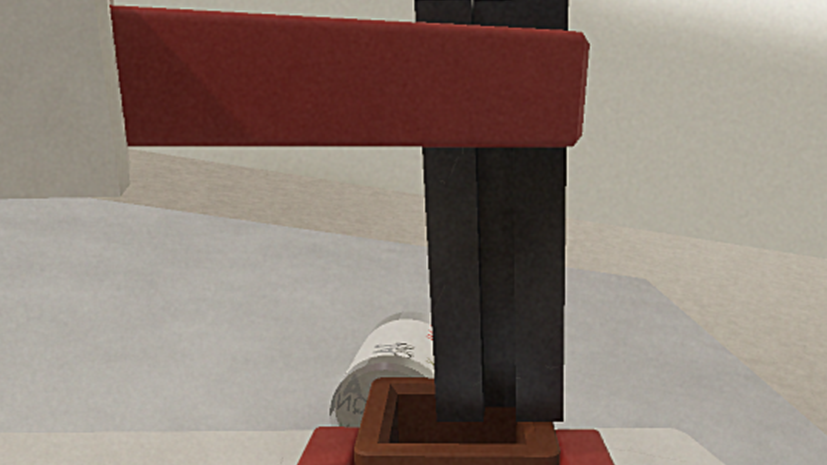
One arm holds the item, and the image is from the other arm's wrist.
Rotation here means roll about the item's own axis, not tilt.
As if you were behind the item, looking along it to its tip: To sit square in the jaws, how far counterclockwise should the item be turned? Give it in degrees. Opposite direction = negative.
24.6
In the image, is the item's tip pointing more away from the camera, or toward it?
away
